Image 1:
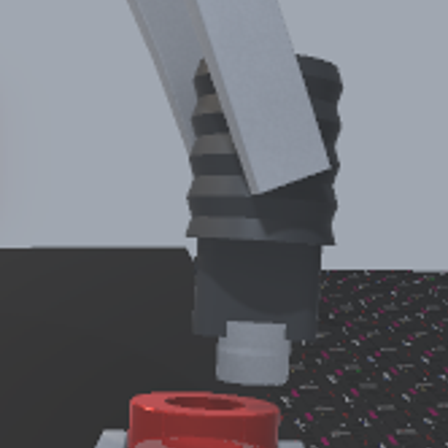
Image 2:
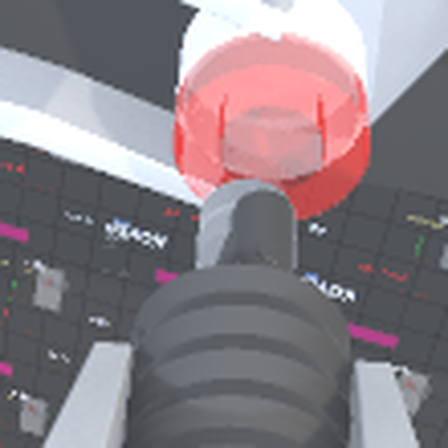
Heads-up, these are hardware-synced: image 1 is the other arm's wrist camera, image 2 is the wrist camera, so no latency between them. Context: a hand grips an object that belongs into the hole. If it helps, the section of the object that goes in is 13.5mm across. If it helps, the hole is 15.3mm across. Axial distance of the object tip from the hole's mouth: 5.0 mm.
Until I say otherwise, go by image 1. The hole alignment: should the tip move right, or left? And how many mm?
8 mm left
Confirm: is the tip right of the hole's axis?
Yes
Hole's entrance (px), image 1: (205,403)
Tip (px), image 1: (251,380)
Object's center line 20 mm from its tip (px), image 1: (258,272)
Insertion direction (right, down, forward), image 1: [-0.06, 1.00, 0.07]
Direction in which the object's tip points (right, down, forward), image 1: [-0.05, 1.00, 0.08]
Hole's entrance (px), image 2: (271,149)
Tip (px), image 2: (247,213)
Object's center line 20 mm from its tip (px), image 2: (243,311)
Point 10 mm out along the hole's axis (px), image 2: (270,194)
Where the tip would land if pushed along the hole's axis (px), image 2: (248,191)
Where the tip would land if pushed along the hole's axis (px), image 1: (249,406)
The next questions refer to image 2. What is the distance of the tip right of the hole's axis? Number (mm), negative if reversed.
-3
